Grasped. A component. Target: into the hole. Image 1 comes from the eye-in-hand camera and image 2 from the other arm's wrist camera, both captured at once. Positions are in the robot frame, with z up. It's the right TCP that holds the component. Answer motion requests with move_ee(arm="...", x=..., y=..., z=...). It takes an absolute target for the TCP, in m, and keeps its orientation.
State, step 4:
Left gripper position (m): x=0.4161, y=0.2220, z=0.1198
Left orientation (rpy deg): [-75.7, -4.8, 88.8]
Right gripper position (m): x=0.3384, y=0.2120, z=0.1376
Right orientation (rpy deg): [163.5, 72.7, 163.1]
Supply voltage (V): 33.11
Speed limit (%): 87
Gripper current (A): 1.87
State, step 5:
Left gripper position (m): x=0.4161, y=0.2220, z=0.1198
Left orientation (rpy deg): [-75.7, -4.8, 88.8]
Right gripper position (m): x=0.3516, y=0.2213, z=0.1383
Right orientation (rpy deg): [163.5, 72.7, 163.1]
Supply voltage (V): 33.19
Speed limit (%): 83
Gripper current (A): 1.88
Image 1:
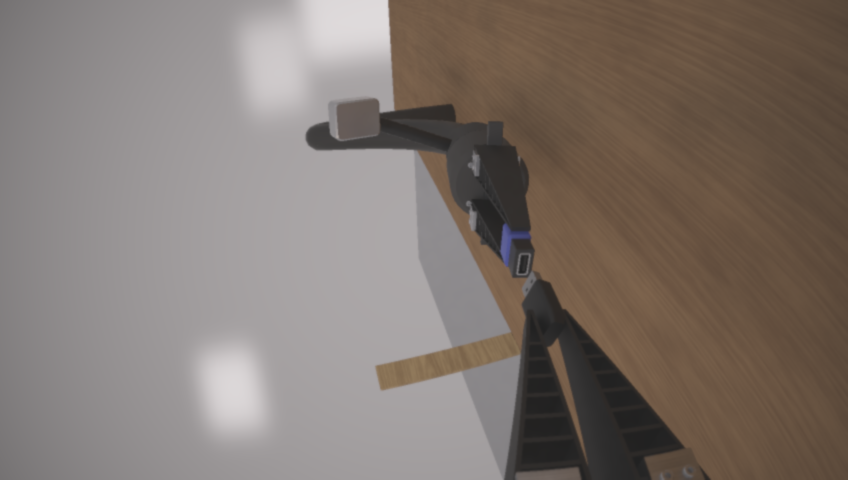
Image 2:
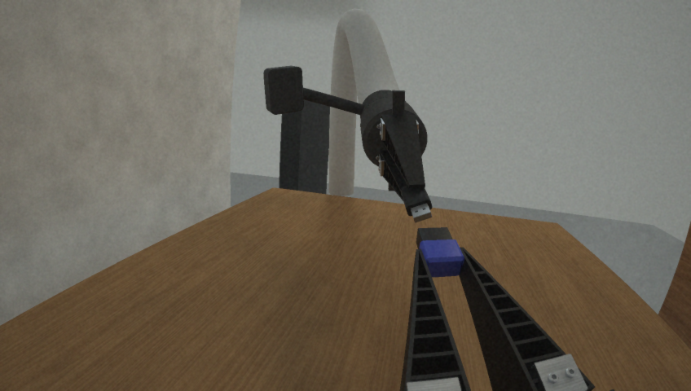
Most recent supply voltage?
33.19 V
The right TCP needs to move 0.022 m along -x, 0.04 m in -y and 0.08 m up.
move_ee(arm="right", x=0.3296, y=0.1813, z=0.2183)
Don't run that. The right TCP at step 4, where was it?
x=0.3384, y=0.2120, z=0.1376
